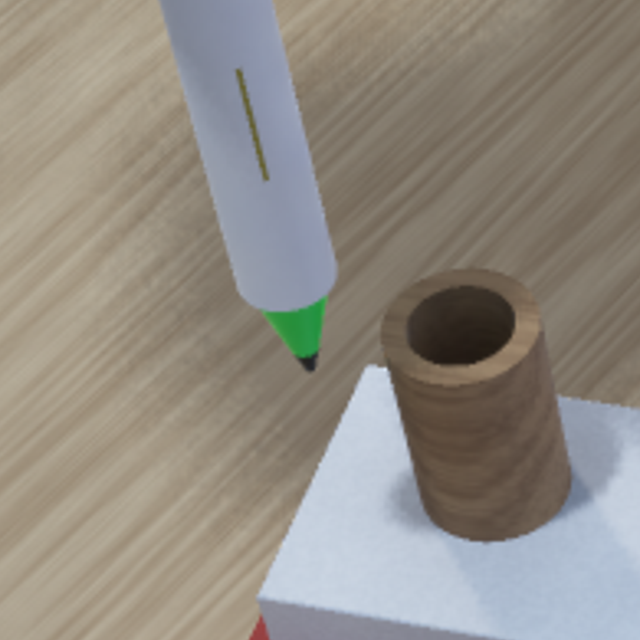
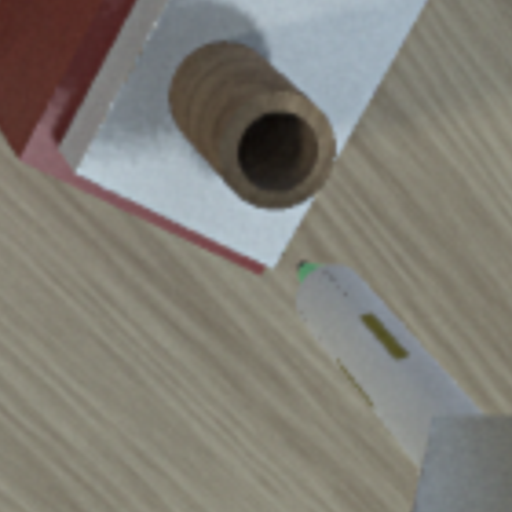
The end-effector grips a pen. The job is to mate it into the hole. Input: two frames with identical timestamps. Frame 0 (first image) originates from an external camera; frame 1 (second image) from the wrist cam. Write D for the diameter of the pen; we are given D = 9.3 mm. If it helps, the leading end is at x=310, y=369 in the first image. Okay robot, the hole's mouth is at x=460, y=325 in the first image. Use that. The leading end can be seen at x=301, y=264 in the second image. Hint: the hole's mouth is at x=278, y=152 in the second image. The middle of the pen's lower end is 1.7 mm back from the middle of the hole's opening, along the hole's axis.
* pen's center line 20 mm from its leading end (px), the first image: x=272, y=219
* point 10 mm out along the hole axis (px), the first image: x=444, y=254
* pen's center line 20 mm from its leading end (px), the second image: x=349, y=320
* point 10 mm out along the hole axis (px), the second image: x=303, y=177
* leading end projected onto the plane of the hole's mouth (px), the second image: x=297, y=259
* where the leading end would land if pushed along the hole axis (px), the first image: x=314, y=380
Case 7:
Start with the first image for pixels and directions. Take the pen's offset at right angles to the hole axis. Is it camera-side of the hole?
Yes.
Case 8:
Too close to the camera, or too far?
Too close.
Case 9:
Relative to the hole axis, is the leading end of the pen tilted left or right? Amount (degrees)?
1° left
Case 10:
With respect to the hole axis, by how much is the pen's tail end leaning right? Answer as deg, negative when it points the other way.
1
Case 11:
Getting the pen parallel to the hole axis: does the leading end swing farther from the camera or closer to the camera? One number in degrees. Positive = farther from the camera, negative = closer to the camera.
1
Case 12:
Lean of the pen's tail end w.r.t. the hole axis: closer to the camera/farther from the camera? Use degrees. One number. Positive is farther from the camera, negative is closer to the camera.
1
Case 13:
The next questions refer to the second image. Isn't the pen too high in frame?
No
